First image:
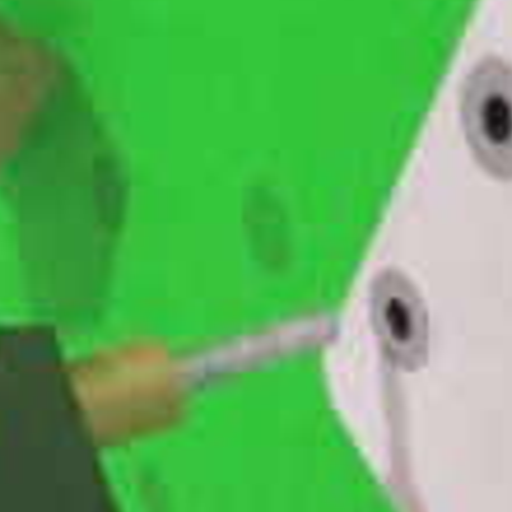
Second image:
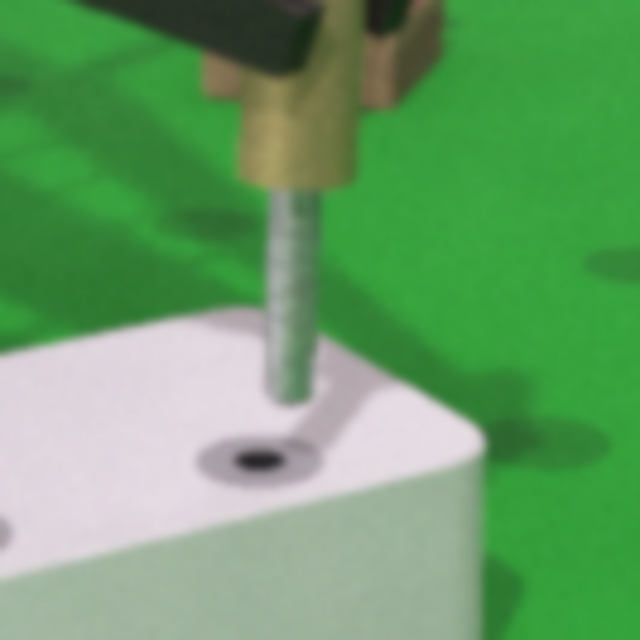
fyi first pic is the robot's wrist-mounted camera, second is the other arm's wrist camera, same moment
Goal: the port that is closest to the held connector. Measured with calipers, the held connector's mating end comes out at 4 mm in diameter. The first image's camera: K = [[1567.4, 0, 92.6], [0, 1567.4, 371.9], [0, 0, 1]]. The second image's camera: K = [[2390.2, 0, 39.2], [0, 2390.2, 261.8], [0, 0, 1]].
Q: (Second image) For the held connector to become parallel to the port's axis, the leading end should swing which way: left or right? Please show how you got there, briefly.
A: Leading end at [288, 401]
20 mm back along its center line: [298, 150]
If it were straight, that would be at [286, 154]
The difference has a component of 12.3 px right
At about 13.45 px/mm, that's 12.3 / 13.45 = 0.9 mm
Its tail end leans asin(0.9 / 20) = 3° that way, so its leading end points left
=> Right
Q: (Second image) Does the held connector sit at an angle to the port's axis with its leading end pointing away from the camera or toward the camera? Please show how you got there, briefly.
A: If it were straight, the held connector would be seen about 67° from end-on
It's seen about 70° from end-on
Its tail end leans 70 - 67 = 3° away from the camera, so its leading end points toward the camera
=> Toward
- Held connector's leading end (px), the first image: [332, 322]
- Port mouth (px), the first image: [398, 320]
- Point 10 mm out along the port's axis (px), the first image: [308, 345]
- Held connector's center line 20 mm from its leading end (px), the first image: [143, 386]
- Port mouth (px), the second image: [259, 461]
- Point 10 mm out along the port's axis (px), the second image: [258, 343]
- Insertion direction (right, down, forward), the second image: [0.04, 0.94, 0.33]
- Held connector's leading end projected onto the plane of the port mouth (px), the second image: [288, 469]
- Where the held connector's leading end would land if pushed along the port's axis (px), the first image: [382, 308]
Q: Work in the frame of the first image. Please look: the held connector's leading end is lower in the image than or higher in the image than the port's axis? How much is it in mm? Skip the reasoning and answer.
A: Higher, 1.5 mm
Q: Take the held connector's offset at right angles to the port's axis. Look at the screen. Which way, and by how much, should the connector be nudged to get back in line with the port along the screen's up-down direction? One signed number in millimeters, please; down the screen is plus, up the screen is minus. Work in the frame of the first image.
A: +1.5 mm
